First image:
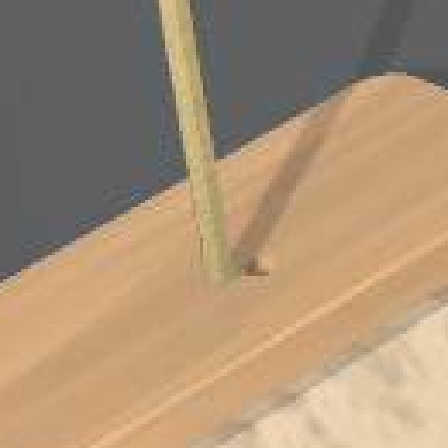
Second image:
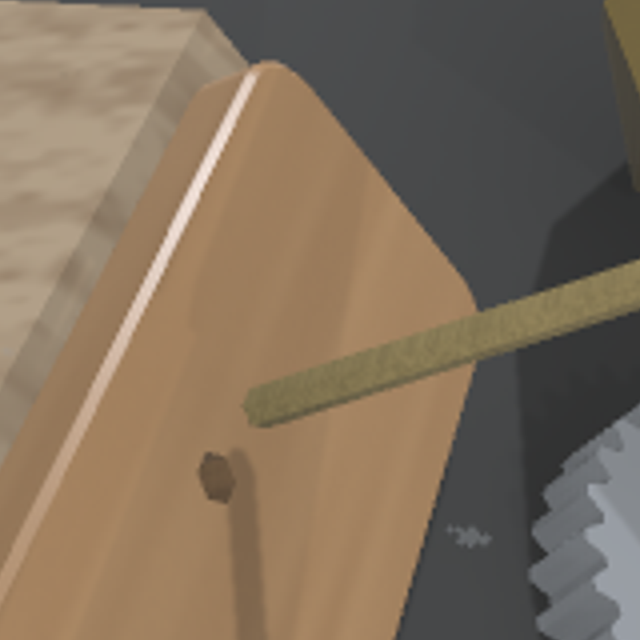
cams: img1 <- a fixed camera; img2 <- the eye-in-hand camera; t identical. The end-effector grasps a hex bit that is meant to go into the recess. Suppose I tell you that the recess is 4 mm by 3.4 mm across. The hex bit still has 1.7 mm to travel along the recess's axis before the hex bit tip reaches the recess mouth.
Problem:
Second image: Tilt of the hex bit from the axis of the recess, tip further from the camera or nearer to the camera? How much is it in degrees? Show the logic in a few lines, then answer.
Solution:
Tip at [255, 409]
30 mm back along its center line: [617, 291]
If it were straight, that would be at [622, 281]
The difference has a component of 7.1 px nearer to the camera
At about 6.64 px/mm, that's 7.1 / 6.64 = 1.1 mm
Its back end leans asin(1.1 / 30) = 2° that way, so its tip points further from the camera
So: Further, 2°
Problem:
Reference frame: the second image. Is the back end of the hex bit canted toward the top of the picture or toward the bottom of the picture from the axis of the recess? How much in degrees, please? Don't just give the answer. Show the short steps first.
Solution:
Tip at [255, 409]
30 mm back along its center line: [617, 291]
If it were straight, that would be at [622, 281]
The difference has a component of 8.4 px toward the bottom of the picture
At about 14.88 px/mm, that's 8.4 / 14.88 = 0.6 mm
Its back end leans asin(0.6 / 30) = 1° that way, so its tip points toward the top of the picture
So: Down, 1°
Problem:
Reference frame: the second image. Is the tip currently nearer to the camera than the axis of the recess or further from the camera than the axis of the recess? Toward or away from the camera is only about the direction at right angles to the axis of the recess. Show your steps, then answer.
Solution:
The second image: tip at [255, 409], recess at [216, 477]
The first image: tip at [220, 277], recess at [260, 266]
Let g be the gap along the axis, d the offset away from the second image's camera, and s the offset downward in the second image
s ≈ -3.6 mm
In the second image it looks 3.8 mm out along the axis: 0.8 g + 0.6 d + 0.01 s = 3.8
In the first image it looks -4.2 mm across the axis (right is positive): -1.0 d + 0.05 s = -4.2
Solving: g = 1.8 mm, d = 4.0 mm
So: Further
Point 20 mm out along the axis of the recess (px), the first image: [225, 96]
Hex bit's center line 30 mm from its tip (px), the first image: [174, 10]
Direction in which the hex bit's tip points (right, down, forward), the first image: [0.13, 0.84, 0.53]
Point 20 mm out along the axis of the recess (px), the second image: [461, 394]
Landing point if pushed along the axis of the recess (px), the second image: [235, 416]
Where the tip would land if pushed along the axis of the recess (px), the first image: [223, 291]
